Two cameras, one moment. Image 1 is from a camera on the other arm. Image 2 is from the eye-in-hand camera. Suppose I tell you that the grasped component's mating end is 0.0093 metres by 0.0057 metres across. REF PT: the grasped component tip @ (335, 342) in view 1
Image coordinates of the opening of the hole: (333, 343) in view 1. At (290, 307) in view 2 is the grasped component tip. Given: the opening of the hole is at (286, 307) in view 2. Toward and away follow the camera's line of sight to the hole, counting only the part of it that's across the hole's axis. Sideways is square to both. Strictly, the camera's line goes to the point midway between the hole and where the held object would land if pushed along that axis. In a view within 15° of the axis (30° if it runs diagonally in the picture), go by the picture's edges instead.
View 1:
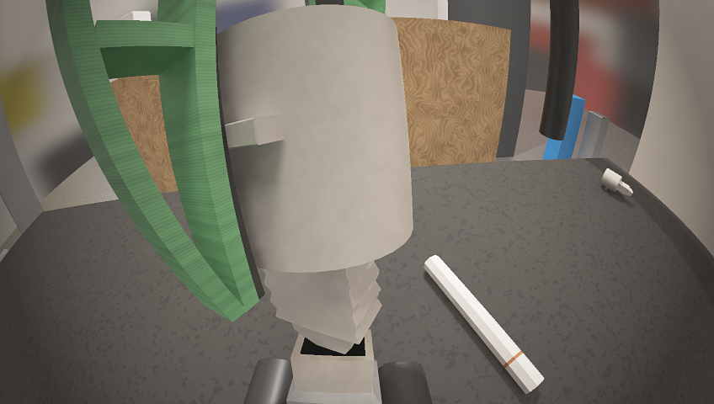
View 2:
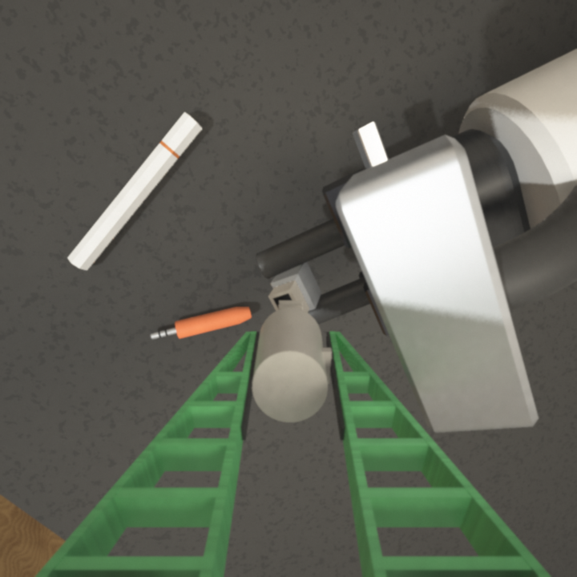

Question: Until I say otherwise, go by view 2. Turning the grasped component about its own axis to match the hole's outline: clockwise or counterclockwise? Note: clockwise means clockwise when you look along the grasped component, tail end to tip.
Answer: Counterclockwise

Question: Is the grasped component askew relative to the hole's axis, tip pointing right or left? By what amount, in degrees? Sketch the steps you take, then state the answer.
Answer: Tip at (290, 307)
30 mm back along its center line: (290, 363)
If it were straight, that would be at (263, 361)
The difference has a component of 24.7 px right
At about 3.66 px/mm, that's 24.7 / 3.66 = 6.7 mm
Its tail end leans asin(6.7 / 30) = 13° that way, so its tip points left
Answer: 13° left

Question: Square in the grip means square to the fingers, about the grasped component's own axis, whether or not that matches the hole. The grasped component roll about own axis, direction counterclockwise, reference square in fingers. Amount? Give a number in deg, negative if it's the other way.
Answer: 0

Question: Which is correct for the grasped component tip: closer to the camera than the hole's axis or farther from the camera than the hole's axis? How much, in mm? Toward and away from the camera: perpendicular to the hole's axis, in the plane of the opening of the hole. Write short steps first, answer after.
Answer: View 2: tip at (290, 307), hole at (286, 307)
View 1: tip at (335, 342), hole at (333, 343)
Let g be the gap along the axis, d the offset away from view 2's camera, and s the offset to the right in view 2
s ≈ 1.3 mm
In view 2 it looks -0.7 mm out along the axis: 0.56 g + 0.83 d - 0.01 s = -0.7
In view 1 it looks 0.2 mm out along the axis: 0.8 g + 0.49 d - 0.34 s = 0.2
Solving: g = 2.2 mm, d = -2.3 mm
Answer: 2.3 mm closer

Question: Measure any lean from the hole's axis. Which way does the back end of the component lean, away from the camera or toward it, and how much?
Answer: Toward the camera, 6 degrees.

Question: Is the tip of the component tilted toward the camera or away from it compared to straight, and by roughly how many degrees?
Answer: Away from the camera, 6°

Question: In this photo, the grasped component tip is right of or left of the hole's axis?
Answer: Right

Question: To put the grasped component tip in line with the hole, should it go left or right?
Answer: Left
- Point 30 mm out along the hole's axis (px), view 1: (330, 154)
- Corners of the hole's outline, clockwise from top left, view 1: (306, 331), (364, 333), (365, 356), (299, 354)
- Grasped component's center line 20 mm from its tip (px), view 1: (310, 223)
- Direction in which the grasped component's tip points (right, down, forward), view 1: [0.11, 0.95, 0.29]
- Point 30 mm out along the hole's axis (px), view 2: (259, 359)
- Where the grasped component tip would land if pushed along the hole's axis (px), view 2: (292, 304)
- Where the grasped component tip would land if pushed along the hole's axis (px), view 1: (335, 353)

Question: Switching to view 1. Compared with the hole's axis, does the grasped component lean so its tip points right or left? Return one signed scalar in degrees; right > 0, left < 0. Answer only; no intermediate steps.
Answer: +7

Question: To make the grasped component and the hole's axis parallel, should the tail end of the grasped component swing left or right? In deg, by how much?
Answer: 7° right
